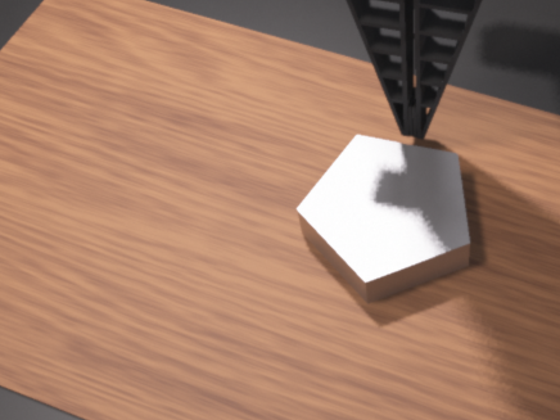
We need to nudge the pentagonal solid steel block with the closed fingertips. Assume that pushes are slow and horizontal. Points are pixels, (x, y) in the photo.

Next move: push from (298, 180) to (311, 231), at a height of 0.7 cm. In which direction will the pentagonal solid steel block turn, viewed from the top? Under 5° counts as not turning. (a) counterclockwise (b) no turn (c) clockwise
a
